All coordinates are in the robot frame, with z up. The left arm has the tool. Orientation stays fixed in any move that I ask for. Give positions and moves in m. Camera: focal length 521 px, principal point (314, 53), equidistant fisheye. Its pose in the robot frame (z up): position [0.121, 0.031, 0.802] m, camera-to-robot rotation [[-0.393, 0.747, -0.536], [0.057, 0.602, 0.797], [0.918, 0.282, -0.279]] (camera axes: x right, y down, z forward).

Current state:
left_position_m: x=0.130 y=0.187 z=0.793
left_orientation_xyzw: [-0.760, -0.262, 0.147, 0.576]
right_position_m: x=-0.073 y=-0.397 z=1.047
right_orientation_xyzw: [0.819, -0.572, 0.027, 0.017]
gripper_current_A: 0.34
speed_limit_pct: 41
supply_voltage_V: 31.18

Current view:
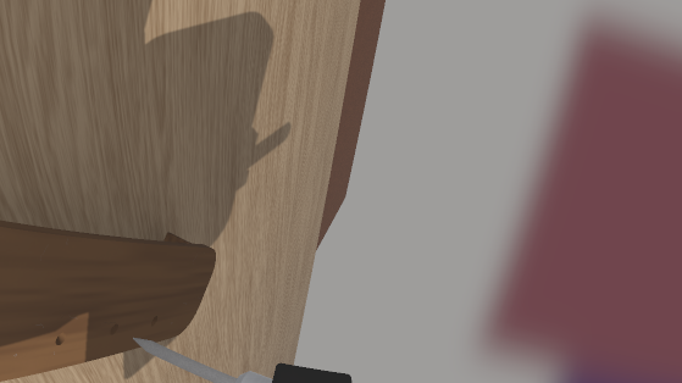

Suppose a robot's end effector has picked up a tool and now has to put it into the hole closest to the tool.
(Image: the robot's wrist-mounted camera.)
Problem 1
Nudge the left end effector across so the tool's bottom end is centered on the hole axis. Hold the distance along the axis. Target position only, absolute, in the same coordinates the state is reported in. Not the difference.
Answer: x=0.131 y=0.187 z=0.793

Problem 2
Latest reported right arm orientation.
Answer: [0.819, -0.572, 0.027, 0.017]
